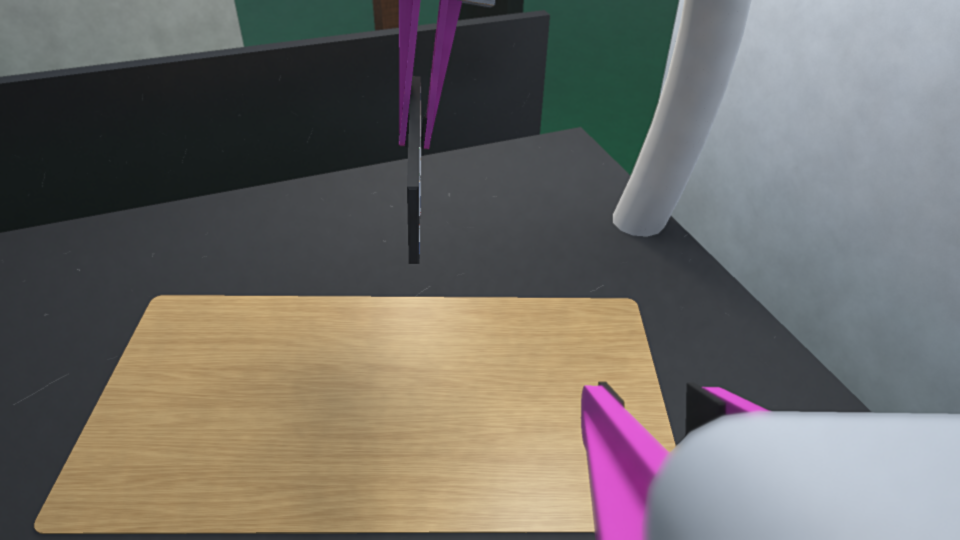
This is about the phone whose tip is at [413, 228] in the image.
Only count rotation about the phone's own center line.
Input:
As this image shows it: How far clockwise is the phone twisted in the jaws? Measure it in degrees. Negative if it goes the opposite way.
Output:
-7

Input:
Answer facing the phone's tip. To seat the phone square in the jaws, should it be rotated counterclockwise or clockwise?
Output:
Clockwise

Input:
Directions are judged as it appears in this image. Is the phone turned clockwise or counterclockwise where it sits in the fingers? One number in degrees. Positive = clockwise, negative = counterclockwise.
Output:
-7
